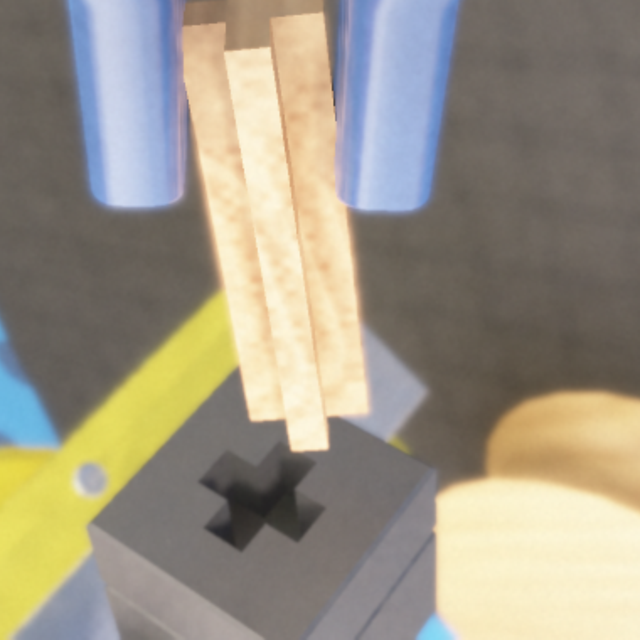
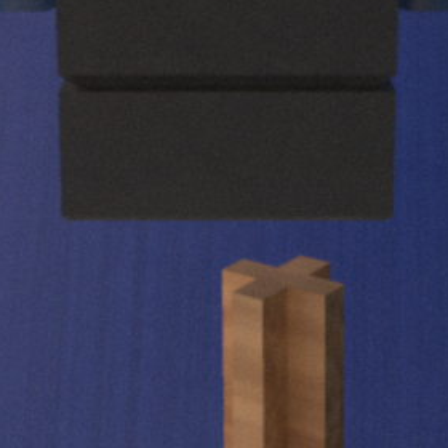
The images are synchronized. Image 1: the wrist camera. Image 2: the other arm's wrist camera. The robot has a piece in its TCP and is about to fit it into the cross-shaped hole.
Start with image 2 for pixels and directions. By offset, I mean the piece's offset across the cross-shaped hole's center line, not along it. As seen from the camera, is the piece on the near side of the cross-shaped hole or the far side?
far
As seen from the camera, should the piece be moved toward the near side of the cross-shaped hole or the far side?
near
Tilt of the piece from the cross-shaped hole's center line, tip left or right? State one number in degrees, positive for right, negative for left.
-1
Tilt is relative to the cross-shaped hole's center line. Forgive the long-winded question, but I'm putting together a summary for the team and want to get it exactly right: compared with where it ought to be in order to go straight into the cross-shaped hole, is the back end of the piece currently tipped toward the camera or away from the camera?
Toward
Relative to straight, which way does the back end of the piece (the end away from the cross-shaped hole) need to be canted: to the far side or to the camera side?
Far side
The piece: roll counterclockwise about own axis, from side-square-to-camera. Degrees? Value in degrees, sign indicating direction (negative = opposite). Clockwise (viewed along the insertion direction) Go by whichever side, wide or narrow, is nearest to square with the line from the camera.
34
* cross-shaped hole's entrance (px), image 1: x=261, y=494
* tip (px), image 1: x=309, y=403
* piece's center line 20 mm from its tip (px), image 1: x=281, y=219
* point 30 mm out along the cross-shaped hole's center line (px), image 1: x=222, y=244
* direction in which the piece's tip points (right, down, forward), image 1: [0.14, 0.78, 0.61]
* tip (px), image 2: x=282, y=276
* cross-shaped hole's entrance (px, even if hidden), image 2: x=227, y=168
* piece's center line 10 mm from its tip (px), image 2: x=282, y=399
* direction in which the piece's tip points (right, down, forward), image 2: [-0.01, -0.99, -0.14]
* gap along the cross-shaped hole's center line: 9.8 mm
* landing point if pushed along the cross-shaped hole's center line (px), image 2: x=283, y=156
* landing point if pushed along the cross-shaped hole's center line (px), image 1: x=316, y=475
